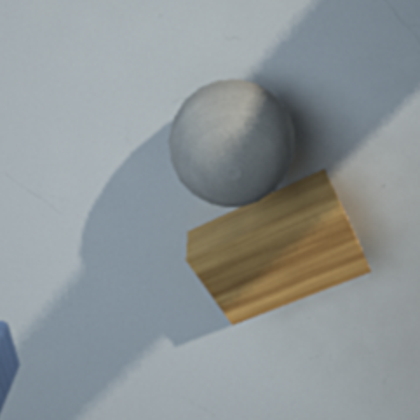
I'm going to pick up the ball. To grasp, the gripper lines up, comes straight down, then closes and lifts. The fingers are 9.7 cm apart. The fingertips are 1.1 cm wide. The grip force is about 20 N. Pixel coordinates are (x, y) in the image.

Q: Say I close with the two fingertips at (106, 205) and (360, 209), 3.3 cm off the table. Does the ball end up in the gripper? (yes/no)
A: no
